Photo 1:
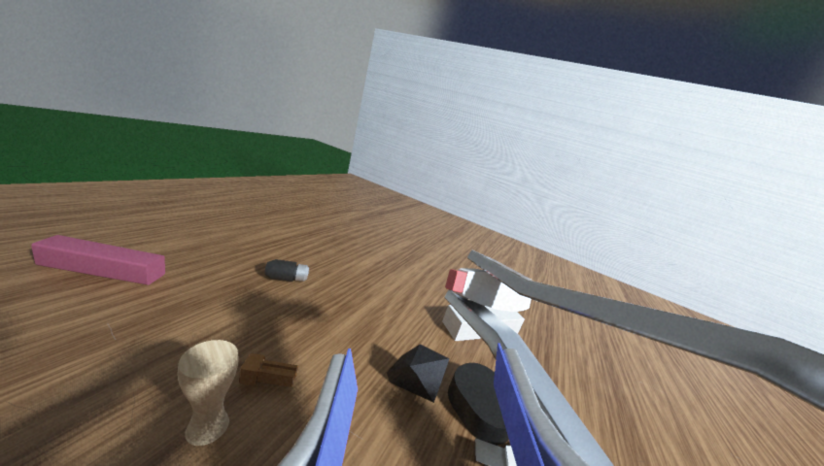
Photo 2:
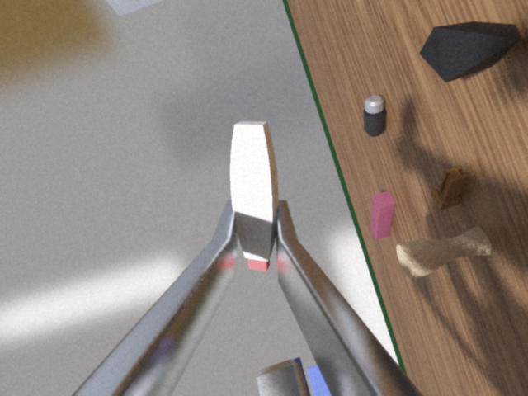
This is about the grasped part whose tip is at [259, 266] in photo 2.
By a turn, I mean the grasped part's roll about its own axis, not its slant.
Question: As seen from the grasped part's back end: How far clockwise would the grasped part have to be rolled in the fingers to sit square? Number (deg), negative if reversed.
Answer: -17
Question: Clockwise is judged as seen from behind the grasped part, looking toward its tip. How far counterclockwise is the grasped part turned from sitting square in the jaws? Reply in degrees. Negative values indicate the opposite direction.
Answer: -17
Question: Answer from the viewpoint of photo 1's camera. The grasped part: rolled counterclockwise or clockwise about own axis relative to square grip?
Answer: counterclockwise
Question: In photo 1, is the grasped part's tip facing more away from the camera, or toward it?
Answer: toward
